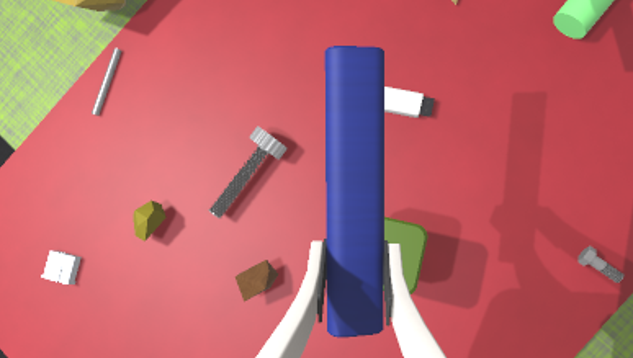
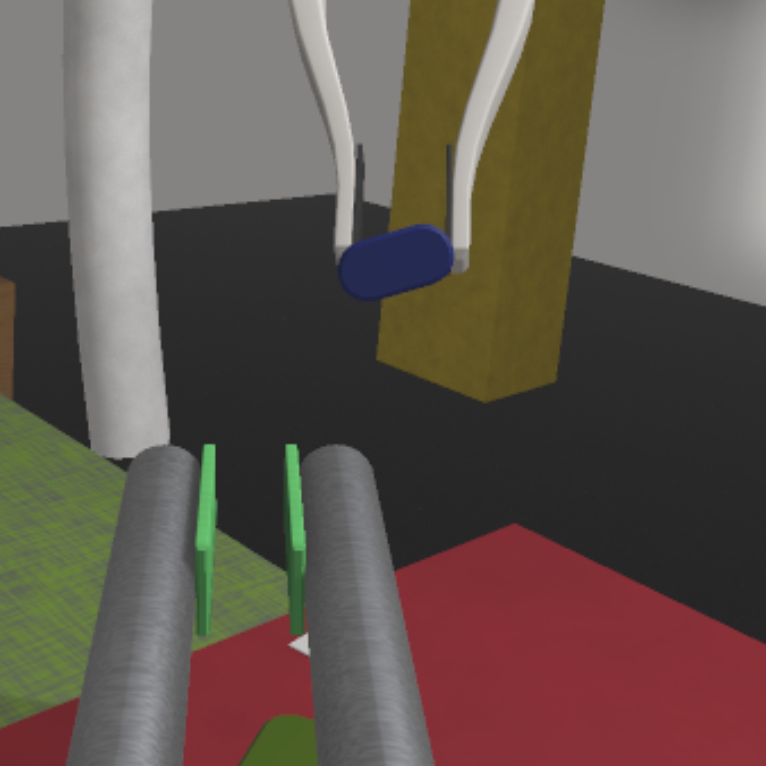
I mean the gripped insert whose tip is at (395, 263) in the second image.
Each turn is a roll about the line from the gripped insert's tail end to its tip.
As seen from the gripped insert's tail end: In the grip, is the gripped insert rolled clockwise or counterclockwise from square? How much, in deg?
clockwise, 17 deg
